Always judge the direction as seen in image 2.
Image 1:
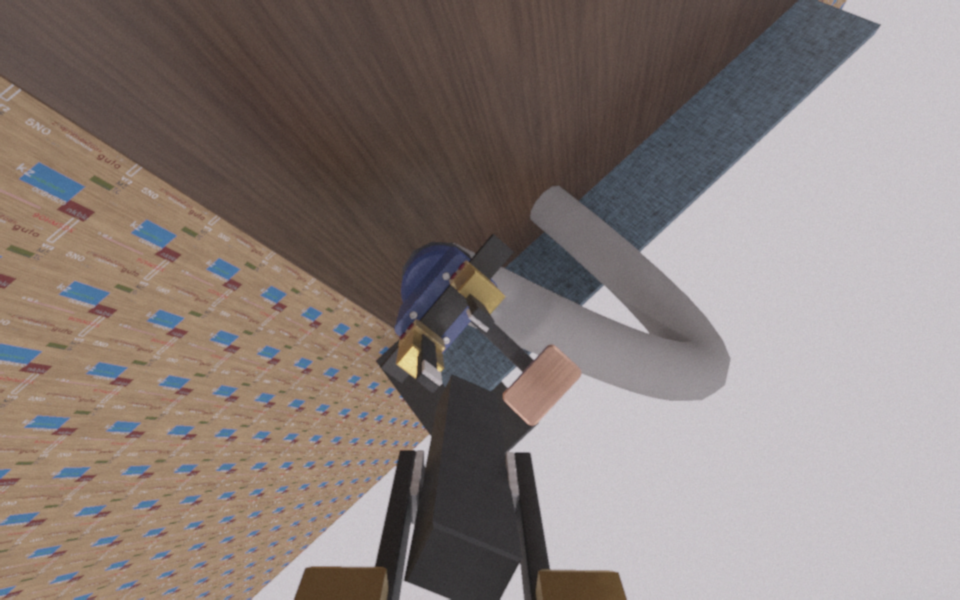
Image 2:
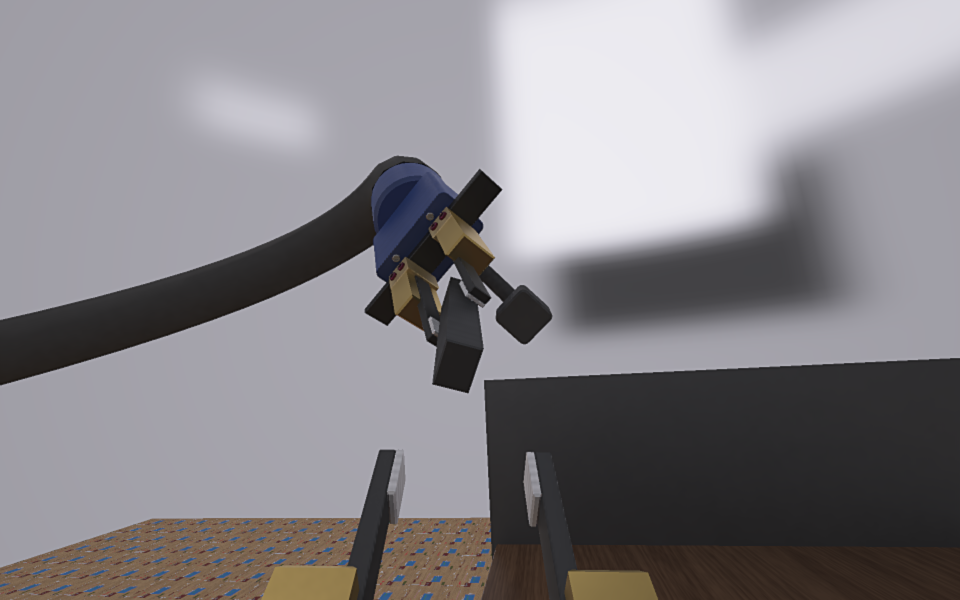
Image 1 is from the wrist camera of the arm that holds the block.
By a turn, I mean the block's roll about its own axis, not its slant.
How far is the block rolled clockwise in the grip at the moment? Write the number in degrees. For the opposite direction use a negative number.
-23.4
